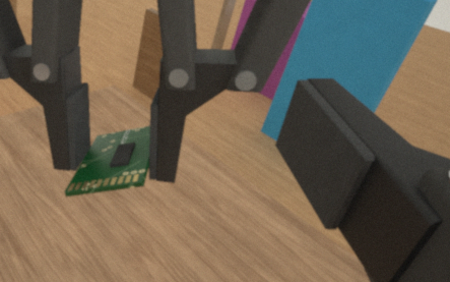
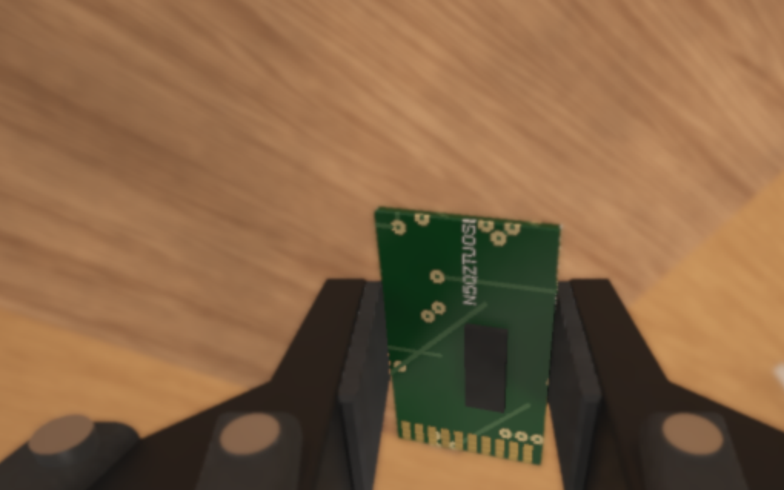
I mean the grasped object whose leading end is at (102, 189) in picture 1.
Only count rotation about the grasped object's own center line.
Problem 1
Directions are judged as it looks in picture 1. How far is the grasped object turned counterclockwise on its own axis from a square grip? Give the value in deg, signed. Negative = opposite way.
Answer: +16
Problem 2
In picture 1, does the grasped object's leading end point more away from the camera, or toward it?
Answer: Toward
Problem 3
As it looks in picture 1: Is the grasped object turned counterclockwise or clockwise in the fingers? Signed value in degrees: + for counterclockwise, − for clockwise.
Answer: +16
